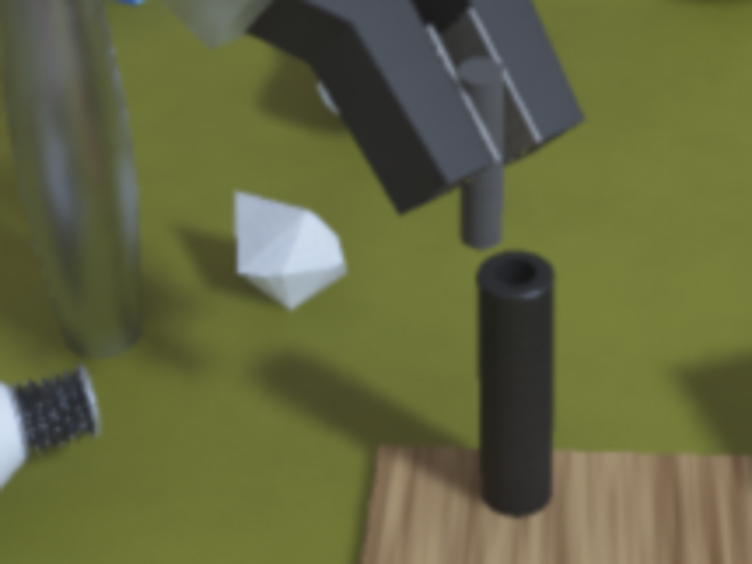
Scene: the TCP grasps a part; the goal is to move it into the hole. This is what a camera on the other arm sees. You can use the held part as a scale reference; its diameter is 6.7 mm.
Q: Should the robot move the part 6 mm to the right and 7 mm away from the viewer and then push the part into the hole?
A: Not yet. Swing the part's upper end 6° away from the viewer, pivoting on its tip. Then make that move, and push it straight in.
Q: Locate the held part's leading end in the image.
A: (480, 235)
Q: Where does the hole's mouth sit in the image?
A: (515, 272)
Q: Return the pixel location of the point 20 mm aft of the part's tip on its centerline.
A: (481, 134)
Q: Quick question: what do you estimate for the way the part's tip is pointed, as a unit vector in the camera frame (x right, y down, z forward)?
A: [0.00, 0.79, 0.61]
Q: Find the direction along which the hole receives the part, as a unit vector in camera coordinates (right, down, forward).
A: [0.02, 0.85, 0.53]
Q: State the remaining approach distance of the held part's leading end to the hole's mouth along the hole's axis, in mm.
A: 12 mm
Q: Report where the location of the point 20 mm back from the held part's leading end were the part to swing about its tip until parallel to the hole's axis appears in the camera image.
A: (479, 127)
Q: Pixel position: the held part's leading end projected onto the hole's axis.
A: (515, 210)
